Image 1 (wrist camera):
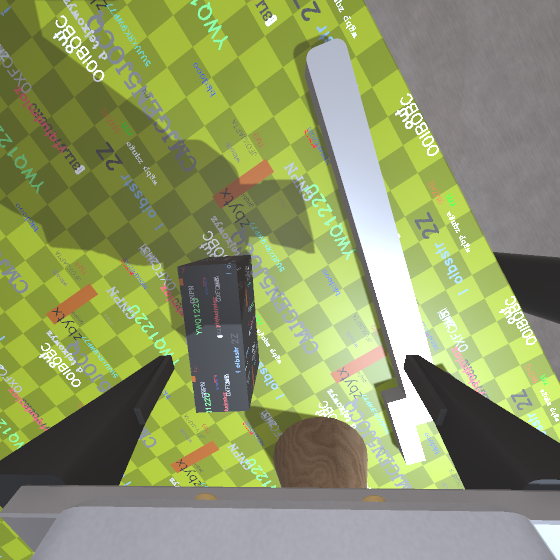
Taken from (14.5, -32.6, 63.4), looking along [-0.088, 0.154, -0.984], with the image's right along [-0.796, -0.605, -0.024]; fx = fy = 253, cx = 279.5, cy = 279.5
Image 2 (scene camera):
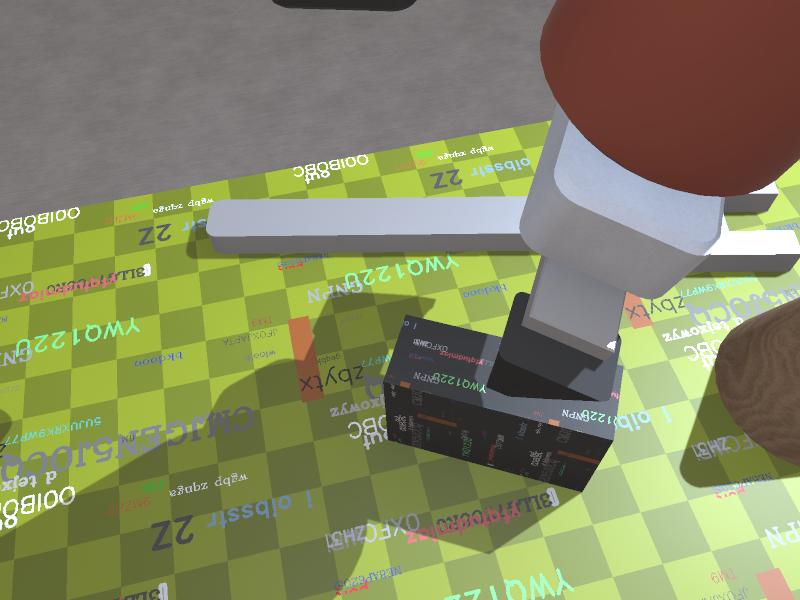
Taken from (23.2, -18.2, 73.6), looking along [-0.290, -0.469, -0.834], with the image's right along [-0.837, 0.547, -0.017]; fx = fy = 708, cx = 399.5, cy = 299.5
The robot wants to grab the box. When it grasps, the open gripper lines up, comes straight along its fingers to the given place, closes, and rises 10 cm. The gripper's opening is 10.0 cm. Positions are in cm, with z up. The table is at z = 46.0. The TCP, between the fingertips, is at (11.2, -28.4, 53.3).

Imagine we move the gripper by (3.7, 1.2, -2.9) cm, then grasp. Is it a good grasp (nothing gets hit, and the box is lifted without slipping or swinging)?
Yes

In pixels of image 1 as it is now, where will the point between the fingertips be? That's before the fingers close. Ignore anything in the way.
(218, 311)

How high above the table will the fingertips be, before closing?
4.4 cm

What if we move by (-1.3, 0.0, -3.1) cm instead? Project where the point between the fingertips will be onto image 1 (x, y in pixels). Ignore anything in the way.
(306, 347)

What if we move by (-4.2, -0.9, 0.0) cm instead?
(375, 399)

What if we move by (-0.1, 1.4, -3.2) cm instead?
(273, 351)

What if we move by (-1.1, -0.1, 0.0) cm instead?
(308, 373)
